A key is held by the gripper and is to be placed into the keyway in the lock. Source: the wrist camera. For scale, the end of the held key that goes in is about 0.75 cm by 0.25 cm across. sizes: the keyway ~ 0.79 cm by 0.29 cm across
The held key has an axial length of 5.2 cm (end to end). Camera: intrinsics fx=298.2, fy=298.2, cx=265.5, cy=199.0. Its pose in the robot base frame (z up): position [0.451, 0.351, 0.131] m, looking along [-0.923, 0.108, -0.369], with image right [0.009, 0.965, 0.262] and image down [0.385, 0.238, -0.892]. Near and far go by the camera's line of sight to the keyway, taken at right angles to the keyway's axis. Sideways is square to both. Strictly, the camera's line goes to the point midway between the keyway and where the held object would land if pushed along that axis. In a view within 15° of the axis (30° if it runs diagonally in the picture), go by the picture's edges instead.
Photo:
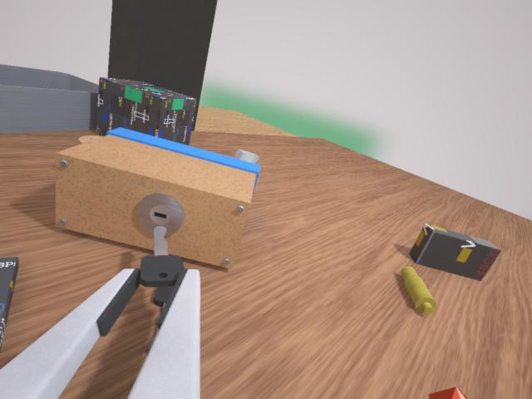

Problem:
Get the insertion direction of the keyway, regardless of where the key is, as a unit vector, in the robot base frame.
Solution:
[-1.00, 0.04, 0.00]
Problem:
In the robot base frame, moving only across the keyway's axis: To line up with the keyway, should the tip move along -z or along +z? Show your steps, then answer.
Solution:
Move right ≈ -4.7 mm, along [0.03, 0.90, -0.43]
Move farther from the camera ≈ -0.9 mm, along [-0.02, -0.43, -0.90]
z: -4.7 × -0.43 + -0.9 × -0.9 = 2.8 mm
Answer: +z
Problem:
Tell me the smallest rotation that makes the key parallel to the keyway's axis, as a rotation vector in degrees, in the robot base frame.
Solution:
[0, 1, -21]
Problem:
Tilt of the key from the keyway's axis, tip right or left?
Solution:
Left
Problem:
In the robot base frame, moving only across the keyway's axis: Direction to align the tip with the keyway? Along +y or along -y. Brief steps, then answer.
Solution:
Move right ≈ -4.7 mm, along [0.03, 0.90, -0.43]
Move farther from the camera ≈ -0.9 mm, along [-0.02, -0.43, -0.90]
y: -4.7 × 0.9 + -0.9 × -0.43 = -3.8 mm
Answer: -y
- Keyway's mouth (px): [160, 215]
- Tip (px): [160, 227]
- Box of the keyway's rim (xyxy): [153, 211, 166, 218]
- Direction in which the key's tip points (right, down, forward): [-0.33, -0.42, 0.84]
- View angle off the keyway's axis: 32°
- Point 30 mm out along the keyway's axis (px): [140, 238]
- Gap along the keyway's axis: 9.9 mm
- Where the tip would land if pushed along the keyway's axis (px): [165, 220]
